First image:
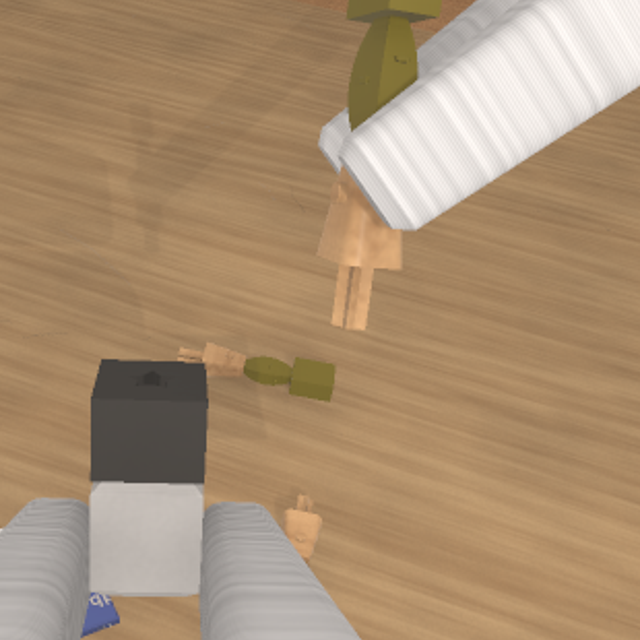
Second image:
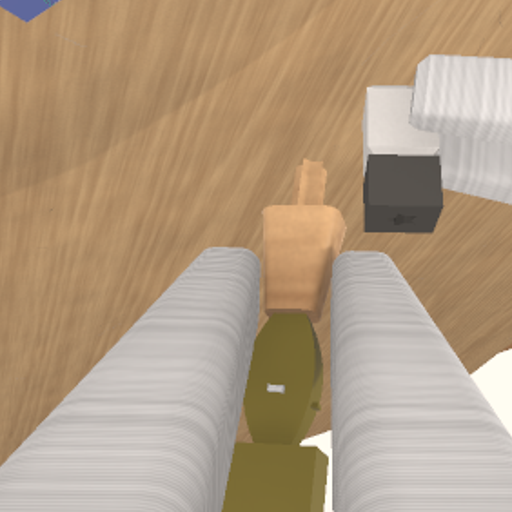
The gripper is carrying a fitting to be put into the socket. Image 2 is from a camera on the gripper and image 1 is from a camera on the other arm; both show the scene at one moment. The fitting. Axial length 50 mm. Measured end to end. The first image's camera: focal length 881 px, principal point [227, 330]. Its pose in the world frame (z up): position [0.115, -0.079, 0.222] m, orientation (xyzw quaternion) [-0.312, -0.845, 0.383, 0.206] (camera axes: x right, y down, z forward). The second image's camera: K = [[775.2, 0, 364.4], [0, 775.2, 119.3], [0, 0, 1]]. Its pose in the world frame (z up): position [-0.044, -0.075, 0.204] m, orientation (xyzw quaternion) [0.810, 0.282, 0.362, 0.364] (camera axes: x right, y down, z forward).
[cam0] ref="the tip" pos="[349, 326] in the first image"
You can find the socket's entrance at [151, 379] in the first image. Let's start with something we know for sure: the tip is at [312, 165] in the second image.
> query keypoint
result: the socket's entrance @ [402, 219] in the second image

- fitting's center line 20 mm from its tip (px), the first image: [371, 165]
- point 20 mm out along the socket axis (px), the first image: [156, 194]
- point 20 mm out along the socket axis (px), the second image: [406, 339]
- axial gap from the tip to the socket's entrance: 2.1 mm
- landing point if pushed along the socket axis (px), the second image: [312, 152]
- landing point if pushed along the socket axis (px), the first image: [347, 342]
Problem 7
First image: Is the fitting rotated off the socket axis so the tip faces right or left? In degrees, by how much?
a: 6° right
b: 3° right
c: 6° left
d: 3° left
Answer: d
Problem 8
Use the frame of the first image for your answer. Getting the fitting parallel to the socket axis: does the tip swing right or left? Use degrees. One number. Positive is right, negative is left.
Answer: 3
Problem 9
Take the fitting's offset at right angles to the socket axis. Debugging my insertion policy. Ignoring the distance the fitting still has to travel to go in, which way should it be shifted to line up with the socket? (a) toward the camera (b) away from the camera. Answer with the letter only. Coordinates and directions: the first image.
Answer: a
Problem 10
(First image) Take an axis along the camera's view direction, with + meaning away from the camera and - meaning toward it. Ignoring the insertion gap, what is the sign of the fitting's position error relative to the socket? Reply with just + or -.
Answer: +
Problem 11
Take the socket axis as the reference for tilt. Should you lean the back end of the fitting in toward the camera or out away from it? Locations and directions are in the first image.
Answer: toward
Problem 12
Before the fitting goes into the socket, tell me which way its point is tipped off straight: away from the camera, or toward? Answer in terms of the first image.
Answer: Toward
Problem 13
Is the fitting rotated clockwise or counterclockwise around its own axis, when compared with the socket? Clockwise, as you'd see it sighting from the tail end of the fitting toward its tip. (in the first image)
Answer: counterclockwise
